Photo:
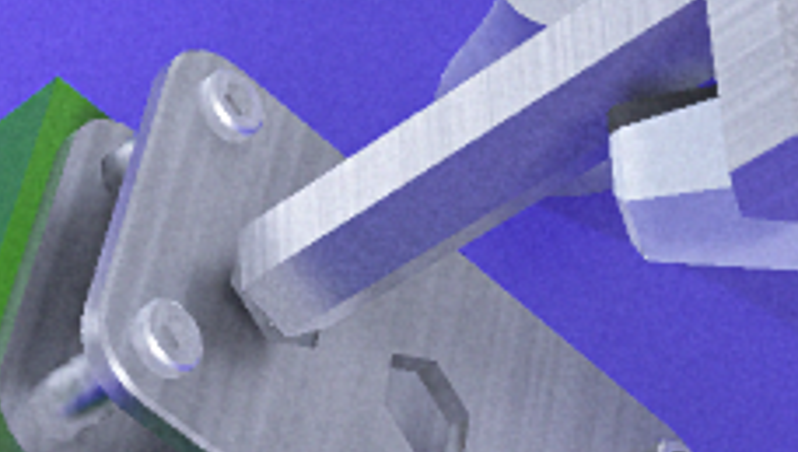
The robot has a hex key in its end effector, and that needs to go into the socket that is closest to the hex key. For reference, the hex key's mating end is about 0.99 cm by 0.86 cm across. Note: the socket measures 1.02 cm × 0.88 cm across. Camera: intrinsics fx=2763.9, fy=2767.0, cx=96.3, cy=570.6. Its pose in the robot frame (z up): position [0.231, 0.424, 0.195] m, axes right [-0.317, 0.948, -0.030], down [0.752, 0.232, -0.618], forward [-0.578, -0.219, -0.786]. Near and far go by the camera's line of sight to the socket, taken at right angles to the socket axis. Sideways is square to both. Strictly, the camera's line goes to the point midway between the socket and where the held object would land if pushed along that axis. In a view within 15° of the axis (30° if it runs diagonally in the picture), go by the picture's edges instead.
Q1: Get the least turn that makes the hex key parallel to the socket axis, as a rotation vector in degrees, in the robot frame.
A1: [0, 0, 0]

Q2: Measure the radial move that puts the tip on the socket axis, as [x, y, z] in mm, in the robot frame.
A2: [-2.3, 1.2, -1.3]

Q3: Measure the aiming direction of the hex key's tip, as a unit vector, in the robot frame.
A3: [0.07, -0.67, -0.74]

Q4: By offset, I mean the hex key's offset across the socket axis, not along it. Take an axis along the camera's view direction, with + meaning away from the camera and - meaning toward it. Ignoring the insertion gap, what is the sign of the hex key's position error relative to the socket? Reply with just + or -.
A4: -

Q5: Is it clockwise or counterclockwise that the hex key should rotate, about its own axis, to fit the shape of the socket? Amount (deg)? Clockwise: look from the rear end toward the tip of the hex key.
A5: 16 degrees clockwise

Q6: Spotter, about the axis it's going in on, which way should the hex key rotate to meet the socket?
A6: Clockwise
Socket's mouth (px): (279, 291)
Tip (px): (278, 283)
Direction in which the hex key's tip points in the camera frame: [-0.63, 0.36, 0.69]
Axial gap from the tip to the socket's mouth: 2.5 mm
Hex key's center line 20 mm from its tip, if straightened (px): (475, 158)
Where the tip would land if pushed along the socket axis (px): (255, 297)
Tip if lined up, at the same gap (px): (302, 277)
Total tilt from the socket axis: 0 degrees
